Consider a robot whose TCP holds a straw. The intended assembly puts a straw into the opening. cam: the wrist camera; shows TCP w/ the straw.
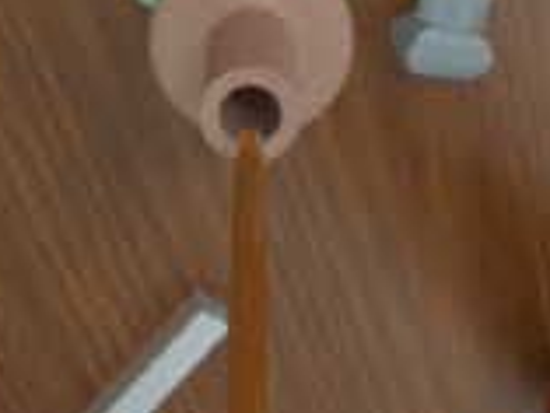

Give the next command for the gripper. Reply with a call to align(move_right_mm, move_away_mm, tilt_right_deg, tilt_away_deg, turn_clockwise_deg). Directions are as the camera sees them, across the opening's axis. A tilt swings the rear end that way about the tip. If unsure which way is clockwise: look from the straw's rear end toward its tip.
align(0.0, 0.0, 0, 0, 0)
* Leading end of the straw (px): [249, 143]
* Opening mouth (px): [250, 115]
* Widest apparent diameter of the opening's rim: 64 px
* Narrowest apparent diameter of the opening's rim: 60 px
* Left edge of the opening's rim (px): [218, 115]
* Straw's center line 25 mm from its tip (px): [248, 216]
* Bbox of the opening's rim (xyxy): [218, 84, 282, 145]
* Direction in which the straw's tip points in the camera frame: [0.01, -0.51, 0.86]
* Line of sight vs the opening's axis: 21 degrees
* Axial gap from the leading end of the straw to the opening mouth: 11 mm
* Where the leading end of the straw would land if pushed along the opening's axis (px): [250, 115]
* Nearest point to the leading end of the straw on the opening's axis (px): [249, 143]
